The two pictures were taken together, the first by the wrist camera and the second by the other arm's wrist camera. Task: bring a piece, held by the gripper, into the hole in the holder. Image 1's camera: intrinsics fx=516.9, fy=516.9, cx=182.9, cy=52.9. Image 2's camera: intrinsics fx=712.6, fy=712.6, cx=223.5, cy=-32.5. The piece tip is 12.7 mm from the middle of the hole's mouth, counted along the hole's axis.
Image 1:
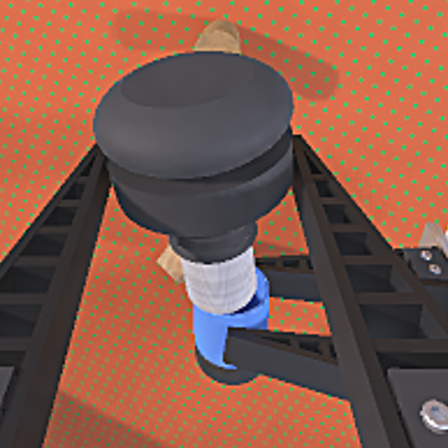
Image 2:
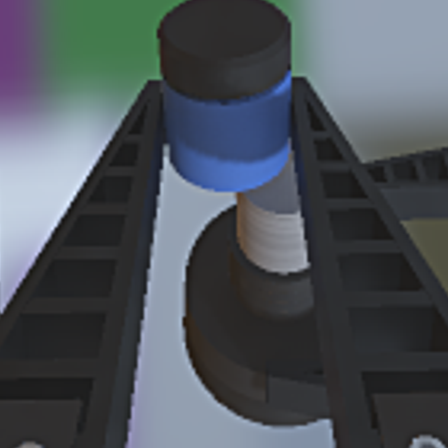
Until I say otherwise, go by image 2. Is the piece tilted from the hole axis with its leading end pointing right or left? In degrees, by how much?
0°
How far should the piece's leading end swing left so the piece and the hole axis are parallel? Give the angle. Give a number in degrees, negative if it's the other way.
0
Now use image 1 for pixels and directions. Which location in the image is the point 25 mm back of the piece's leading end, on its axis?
(212, 226)
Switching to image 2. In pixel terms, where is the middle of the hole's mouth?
(228, 147)
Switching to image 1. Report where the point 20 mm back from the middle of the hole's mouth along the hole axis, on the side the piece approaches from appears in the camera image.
(230, 241)
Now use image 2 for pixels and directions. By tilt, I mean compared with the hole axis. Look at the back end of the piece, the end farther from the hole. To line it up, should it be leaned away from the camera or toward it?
Toward it
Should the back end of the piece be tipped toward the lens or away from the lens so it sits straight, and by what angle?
Toward the lens, 7°
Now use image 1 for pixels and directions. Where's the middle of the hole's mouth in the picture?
(230, 285)
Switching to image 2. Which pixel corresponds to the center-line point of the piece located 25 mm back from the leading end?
(281, 235)
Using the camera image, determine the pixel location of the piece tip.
(283, 174)
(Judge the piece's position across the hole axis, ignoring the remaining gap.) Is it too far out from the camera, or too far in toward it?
Too far out from the camera, 4.1 mm.
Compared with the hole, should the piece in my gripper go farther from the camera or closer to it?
It should go closer to the camera.
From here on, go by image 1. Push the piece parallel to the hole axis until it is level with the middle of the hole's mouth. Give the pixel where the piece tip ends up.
(222, 315)
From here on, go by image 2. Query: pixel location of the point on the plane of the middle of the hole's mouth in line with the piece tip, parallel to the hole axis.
(283, 135)
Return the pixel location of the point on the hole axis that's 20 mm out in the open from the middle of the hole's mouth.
(230, 208)
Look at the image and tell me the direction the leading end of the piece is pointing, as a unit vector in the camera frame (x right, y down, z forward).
[-0.03, -0.81, -0.59]
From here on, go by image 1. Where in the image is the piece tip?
(222, 286)
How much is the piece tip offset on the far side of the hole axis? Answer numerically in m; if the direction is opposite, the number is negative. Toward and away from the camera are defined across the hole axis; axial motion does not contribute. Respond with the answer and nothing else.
-0.0132
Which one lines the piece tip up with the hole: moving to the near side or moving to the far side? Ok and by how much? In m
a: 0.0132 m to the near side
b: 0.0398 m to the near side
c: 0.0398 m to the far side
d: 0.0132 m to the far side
d
